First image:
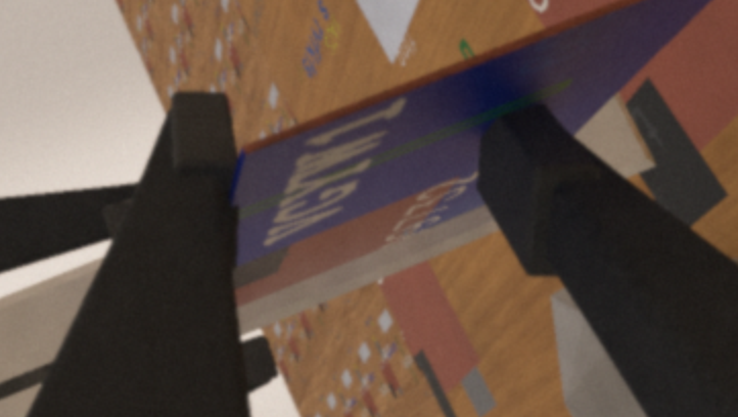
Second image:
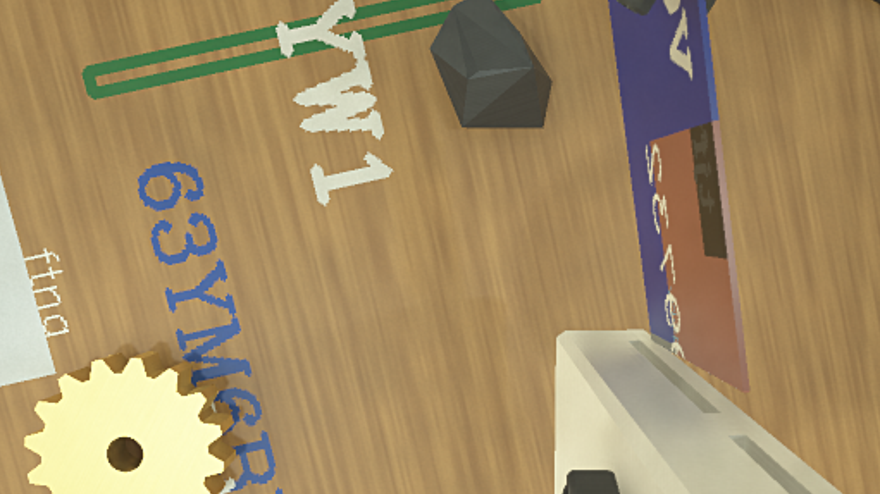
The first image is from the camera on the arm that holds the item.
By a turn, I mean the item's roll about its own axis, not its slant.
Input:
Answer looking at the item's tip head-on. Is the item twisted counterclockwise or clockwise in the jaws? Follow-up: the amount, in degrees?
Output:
Clockwise, 22 degrees
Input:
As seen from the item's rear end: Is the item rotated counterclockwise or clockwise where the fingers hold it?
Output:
Counterclockwise
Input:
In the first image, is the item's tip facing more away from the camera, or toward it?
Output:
Away
